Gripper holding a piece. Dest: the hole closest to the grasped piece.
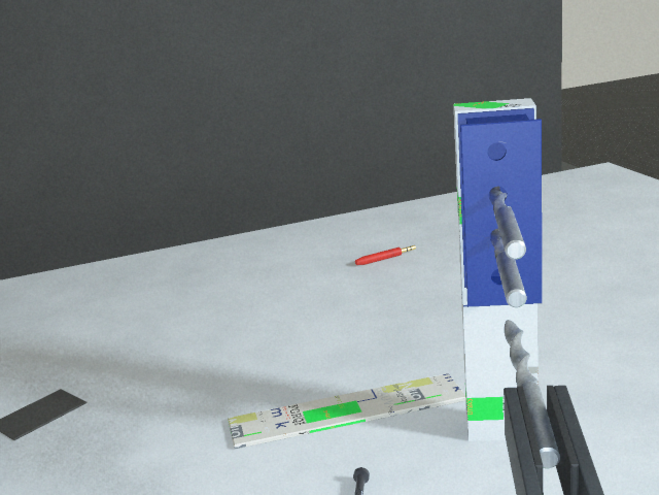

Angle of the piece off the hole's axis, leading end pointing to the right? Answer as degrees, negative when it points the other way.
0

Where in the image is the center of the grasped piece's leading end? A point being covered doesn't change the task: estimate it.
(512, 326)

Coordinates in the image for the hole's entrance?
(499, 276)

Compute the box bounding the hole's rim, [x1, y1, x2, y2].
[491, 268, 508, 284]

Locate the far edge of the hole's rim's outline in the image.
(501, 284)

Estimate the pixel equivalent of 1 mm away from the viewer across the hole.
2.1

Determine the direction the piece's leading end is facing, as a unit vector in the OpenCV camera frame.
[0.08, -0.36, 0.93]

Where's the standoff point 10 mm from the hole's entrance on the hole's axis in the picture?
(502, 286)

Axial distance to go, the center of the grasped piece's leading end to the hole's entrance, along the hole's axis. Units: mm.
48.0 mm

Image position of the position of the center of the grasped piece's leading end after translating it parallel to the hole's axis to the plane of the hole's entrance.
(499, 277)

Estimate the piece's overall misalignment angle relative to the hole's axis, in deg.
0 deg
